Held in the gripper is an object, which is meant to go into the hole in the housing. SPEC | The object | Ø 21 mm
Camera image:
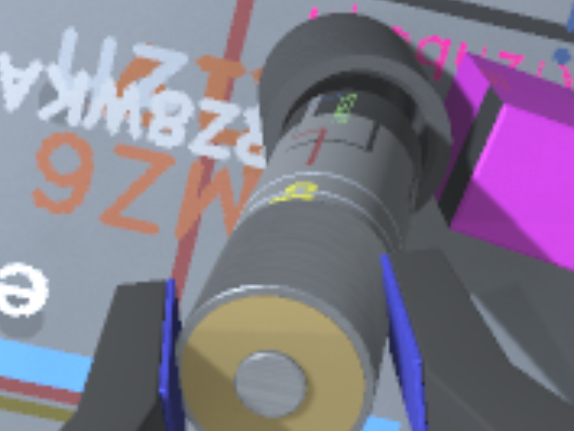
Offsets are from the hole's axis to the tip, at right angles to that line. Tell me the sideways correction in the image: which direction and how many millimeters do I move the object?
Right, 2 mm
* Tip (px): [350, 157]
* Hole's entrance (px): [357, 146]
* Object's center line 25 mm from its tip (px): [328, 219]
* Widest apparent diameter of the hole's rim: 145 px
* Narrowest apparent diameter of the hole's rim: 136 px
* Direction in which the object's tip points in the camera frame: [0.21, -0.35, 0.91]
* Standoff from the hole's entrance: 5 mm
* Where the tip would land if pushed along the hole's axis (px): [347, 147]
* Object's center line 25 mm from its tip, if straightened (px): [368, 215]
